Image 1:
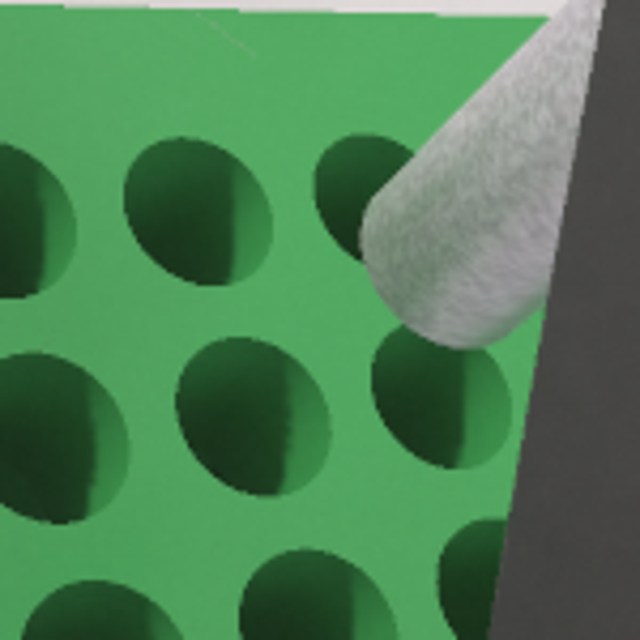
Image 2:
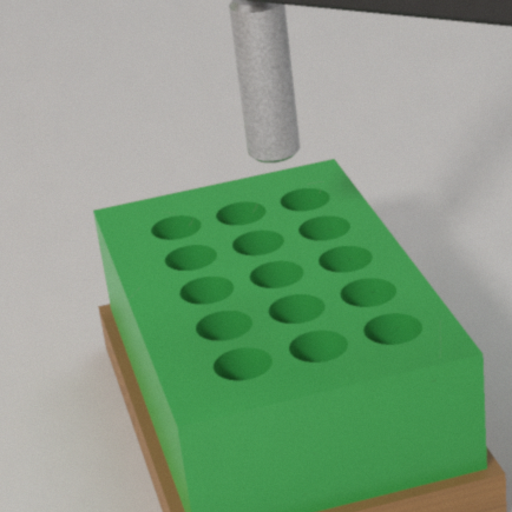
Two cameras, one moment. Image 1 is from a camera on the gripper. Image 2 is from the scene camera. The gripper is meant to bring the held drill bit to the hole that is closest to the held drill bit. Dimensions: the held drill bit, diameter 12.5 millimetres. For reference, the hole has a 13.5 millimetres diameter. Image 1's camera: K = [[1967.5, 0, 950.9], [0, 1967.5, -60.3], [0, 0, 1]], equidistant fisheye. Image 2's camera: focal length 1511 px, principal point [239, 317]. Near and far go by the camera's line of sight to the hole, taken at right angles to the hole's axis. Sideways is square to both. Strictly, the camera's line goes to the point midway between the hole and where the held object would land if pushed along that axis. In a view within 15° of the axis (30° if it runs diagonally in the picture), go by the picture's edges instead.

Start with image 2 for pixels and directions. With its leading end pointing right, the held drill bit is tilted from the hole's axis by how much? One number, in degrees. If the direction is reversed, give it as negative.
0
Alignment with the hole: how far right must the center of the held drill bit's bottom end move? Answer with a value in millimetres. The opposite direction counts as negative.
-2.8
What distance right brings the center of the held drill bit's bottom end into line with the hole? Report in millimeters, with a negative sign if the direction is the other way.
-2.8
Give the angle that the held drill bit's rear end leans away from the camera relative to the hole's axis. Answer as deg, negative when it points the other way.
0
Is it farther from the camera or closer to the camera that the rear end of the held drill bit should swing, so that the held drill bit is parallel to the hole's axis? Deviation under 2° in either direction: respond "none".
none
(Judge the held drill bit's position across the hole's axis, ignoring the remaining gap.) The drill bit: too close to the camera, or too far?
Too close
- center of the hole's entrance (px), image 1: [254, 415]
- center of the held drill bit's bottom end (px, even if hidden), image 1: [438, 268]
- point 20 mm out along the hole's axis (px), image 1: [363, 314]
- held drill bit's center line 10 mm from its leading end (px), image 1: [513, 198]
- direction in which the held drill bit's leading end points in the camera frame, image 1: [-0.64, 0.54, 0.55]
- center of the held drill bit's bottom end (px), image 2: [274, 153]
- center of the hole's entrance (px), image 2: [276, 274]
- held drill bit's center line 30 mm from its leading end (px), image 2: [260, 33]
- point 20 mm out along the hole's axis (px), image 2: [268, 202]
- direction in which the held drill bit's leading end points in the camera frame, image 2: [0.12, 0.85, 0.52]
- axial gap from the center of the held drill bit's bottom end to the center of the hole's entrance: 33.4 mm
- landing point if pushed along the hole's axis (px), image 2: [288, 275]
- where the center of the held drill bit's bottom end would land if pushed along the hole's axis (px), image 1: [241, 446]
